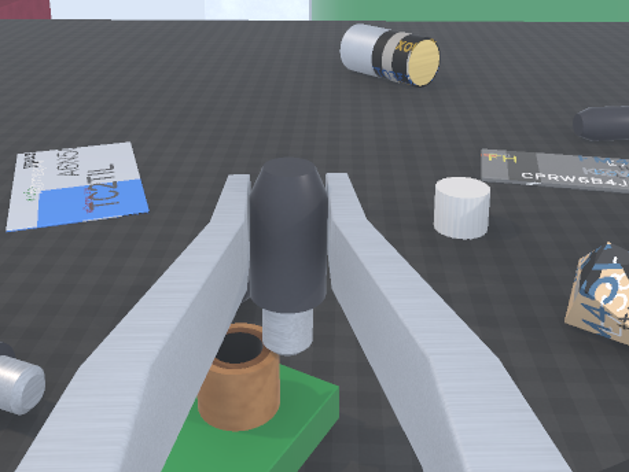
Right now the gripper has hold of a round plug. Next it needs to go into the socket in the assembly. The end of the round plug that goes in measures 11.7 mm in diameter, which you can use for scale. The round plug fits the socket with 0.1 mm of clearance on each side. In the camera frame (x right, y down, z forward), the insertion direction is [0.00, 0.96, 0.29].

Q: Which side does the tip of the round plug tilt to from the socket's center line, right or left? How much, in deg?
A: left, 1°
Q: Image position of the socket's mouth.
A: (237, 347)
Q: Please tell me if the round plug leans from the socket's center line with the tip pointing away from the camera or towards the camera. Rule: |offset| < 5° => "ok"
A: ok
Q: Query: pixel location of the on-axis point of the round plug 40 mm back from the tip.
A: (289, 186)
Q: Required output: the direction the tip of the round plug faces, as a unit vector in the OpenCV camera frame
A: [-0.02, 0.96, 0.29]
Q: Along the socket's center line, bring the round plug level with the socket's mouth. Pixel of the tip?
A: (287, 345)
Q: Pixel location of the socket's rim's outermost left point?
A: (211, 348)
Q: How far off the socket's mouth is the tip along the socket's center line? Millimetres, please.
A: 0.2 mm
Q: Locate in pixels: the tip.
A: (287, 344)
